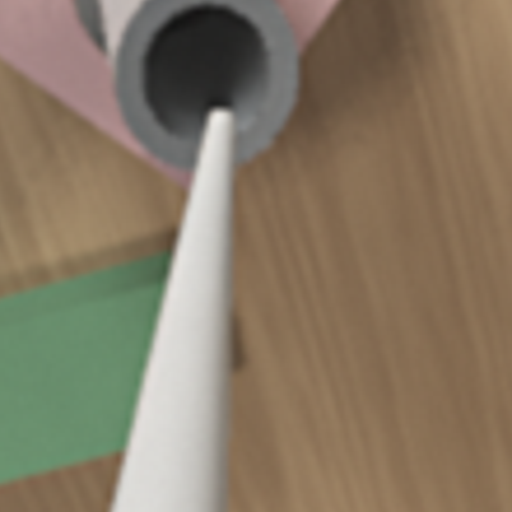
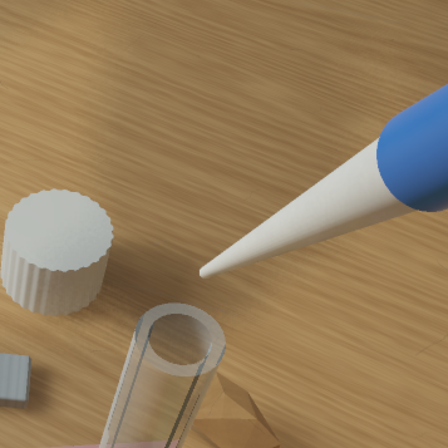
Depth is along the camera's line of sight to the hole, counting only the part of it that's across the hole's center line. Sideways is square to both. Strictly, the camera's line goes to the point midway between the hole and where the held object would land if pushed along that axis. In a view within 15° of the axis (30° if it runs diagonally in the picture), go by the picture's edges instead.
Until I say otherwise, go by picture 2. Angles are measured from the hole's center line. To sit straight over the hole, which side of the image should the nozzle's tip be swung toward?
Right
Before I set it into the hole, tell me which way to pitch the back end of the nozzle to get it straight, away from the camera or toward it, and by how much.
Away from the camera by 20.3°
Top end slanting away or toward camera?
toward
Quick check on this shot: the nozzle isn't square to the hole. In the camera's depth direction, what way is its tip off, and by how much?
Away from the camera, 20.3°
